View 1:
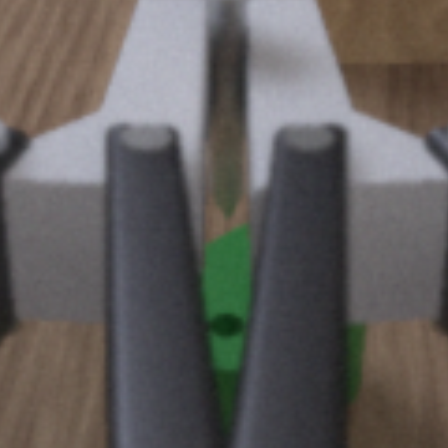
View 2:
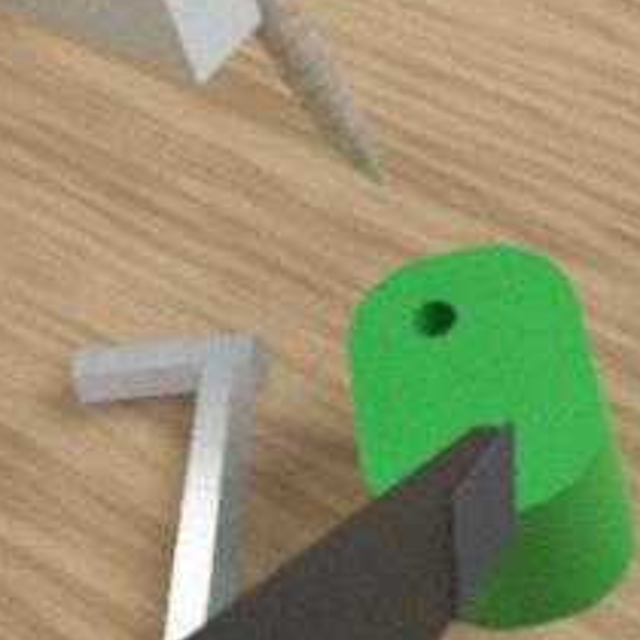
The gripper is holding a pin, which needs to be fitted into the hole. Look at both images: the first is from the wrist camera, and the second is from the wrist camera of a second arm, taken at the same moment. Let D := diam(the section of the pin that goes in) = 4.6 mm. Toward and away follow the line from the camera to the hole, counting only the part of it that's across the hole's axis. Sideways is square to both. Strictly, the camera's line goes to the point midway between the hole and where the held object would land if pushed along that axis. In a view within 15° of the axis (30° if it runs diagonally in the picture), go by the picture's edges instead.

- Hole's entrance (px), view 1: (226, 325)
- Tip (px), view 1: (227, 217)
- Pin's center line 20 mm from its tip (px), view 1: (227, 133)
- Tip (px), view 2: (380, 184)
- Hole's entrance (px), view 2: (433, 318)
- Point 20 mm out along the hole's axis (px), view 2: (382, 199)
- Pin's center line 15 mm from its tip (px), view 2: (301, 61)
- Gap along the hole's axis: 22 mm
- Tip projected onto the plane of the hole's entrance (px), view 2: (438, 320)
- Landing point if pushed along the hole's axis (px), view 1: (226, 322)
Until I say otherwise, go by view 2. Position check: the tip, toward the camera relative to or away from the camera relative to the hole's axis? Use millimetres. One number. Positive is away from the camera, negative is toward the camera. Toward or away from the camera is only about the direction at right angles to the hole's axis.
0
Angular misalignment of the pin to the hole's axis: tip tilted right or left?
Right
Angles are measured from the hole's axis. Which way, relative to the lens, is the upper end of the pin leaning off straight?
Away from the lens
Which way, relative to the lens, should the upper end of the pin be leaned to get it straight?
Toward the lens
